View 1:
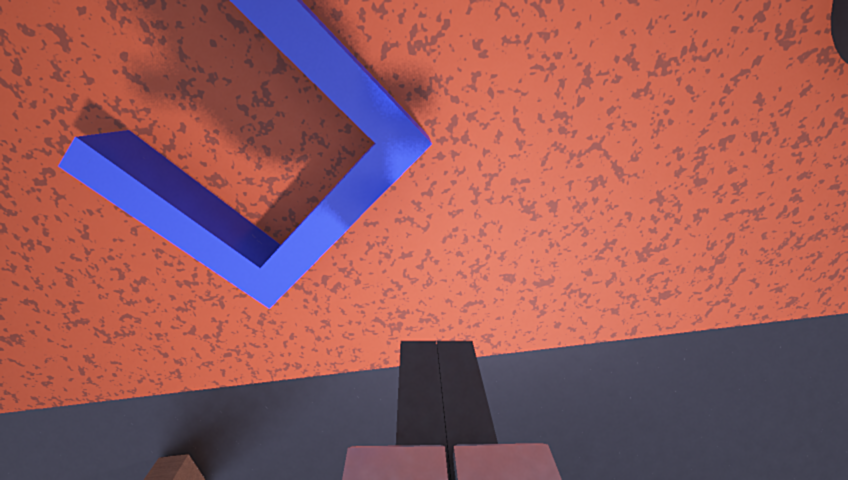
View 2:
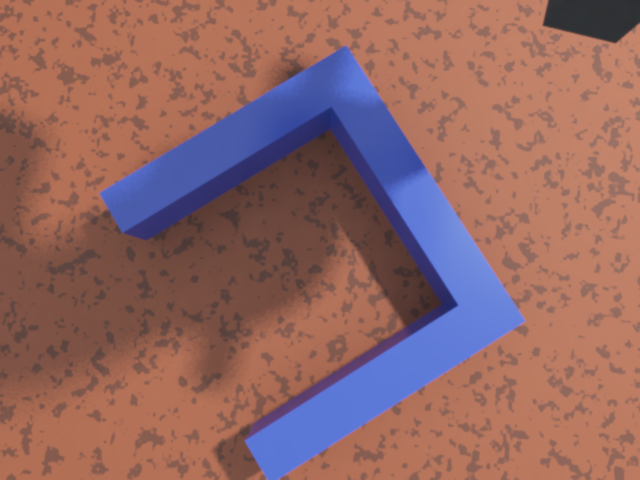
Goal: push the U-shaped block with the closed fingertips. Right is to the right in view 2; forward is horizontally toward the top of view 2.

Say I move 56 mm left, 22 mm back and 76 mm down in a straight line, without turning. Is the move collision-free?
No
